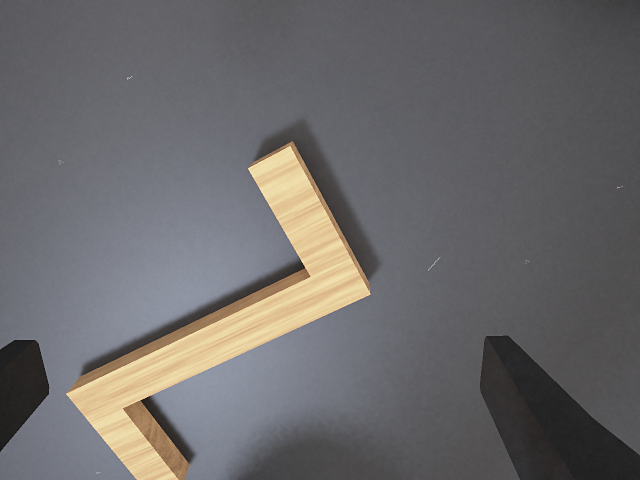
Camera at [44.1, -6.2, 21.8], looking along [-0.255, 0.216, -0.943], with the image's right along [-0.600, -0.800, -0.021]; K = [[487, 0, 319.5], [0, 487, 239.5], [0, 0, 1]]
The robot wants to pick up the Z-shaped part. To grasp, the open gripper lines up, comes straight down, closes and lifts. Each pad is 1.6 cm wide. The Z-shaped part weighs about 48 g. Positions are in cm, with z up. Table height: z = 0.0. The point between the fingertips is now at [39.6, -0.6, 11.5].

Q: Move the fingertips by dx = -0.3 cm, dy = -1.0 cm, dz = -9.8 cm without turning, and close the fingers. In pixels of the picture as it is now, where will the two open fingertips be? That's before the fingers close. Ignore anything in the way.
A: [188, 229] and [439, 225]

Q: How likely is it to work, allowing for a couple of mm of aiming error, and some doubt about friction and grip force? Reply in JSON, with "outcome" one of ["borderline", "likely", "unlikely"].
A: {"outcome": "unlikely"}
